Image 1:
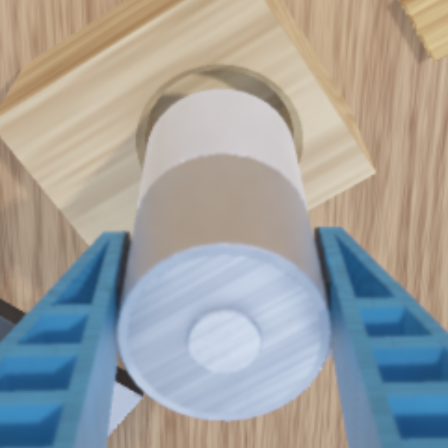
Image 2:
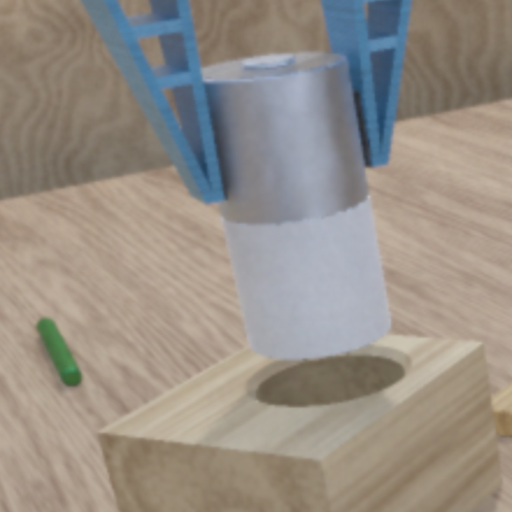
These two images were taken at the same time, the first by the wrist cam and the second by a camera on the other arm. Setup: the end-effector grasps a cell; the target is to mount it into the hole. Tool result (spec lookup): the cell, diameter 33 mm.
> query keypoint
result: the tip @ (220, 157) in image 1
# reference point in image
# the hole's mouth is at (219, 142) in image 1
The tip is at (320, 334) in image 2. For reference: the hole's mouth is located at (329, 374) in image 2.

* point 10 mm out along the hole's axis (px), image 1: (220, 162)
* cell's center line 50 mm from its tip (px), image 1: (223, 294)
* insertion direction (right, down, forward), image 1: [-0.01, -0.34, 0.94]
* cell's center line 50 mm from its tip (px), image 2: (279, 117)
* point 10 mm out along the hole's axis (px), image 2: (321, 334)
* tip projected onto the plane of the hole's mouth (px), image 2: (328, 372)
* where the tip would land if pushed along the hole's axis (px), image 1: (220, 138)

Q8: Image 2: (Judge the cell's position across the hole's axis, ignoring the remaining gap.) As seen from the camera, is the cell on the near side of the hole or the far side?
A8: far

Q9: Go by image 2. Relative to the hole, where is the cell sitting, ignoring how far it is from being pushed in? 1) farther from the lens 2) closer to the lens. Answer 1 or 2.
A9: 1

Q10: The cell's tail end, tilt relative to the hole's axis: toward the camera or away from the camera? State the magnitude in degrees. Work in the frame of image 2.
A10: 0°
